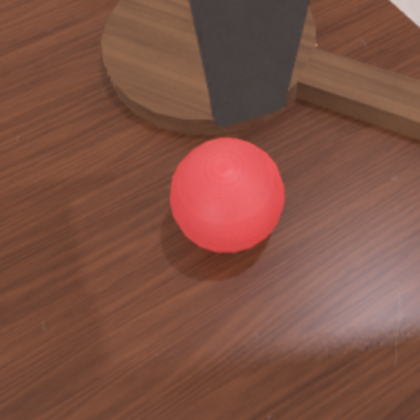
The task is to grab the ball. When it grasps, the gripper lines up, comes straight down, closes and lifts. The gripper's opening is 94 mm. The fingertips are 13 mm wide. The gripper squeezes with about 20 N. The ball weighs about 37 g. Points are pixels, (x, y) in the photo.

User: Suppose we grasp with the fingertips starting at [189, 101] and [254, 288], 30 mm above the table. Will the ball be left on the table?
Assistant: No
